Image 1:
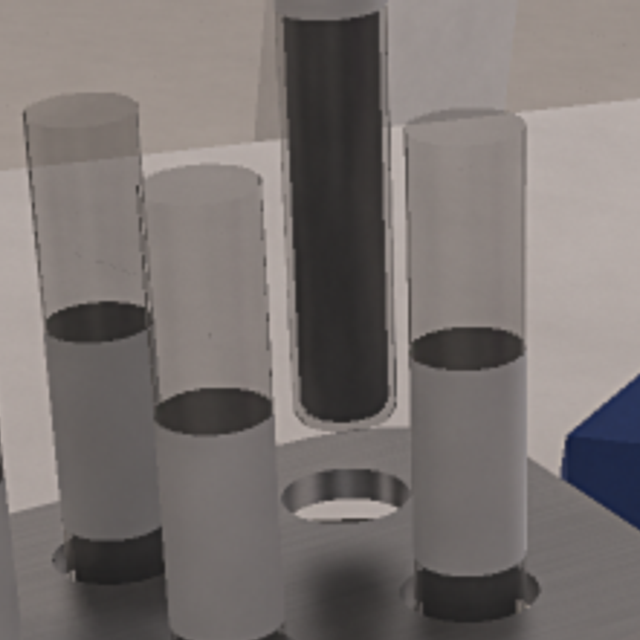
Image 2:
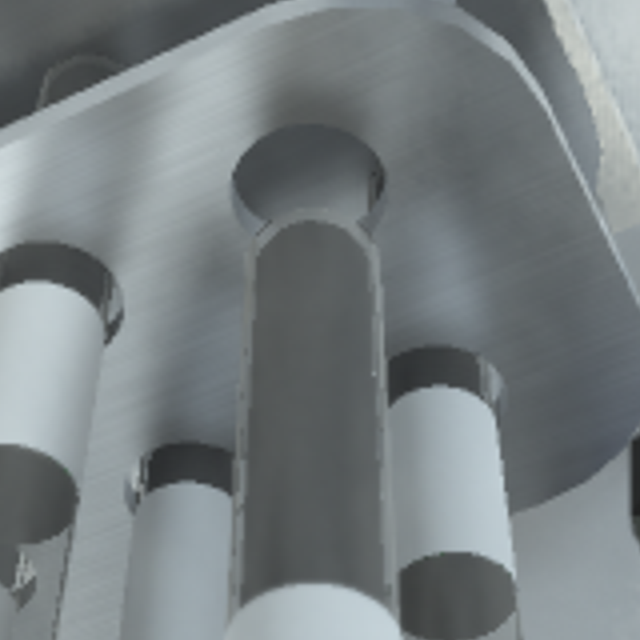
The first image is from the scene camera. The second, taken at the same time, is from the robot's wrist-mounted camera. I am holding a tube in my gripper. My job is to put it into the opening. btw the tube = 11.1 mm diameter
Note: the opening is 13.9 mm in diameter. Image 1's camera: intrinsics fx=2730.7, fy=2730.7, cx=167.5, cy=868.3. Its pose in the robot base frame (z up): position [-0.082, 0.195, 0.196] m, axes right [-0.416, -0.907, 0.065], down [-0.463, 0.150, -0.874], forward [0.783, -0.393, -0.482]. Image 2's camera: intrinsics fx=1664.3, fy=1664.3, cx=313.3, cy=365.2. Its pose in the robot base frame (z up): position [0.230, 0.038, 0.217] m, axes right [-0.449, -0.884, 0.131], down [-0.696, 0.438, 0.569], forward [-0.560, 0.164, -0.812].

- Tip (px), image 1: (344, 413)
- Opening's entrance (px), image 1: (345, 495)
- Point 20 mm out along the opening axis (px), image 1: (338, 319)
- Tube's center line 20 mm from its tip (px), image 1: (338, 230)
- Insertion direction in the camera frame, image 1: [0.07, 0.84, 0.53]
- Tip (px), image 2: (312, 258)
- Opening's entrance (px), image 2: (309, 192)
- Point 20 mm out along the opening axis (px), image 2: (308, 332)
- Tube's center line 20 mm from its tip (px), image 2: (312, 413)
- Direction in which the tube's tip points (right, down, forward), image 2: [0.00, -0.62, 0.78]
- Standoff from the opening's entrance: 0.0096 m
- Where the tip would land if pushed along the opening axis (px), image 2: (312, 195)
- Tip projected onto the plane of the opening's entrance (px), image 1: (348, 496)

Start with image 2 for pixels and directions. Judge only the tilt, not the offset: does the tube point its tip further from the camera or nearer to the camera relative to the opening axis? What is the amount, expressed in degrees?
0°

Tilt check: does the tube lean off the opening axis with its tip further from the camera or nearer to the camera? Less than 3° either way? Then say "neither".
neither

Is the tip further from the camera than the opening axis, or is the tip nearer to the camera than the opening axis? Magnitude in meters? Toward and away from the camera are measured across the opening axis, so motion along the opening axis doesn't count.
Further, 0.0002 m
